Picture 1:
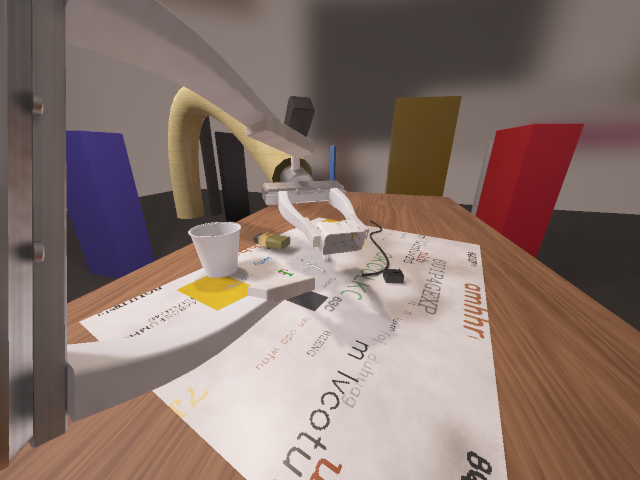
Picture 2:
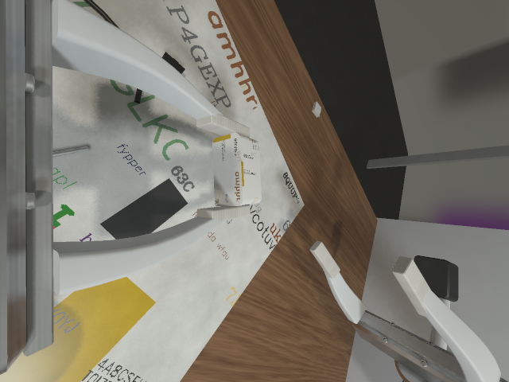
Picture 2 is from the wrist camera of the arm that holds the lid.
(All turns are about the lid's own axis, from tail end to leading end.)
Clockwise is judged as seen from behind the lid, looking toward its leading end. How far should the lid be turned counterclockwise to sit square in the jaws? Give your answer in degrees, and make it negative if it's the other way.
-3
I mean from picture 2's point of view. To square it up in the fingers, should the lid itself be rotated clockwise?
Yes
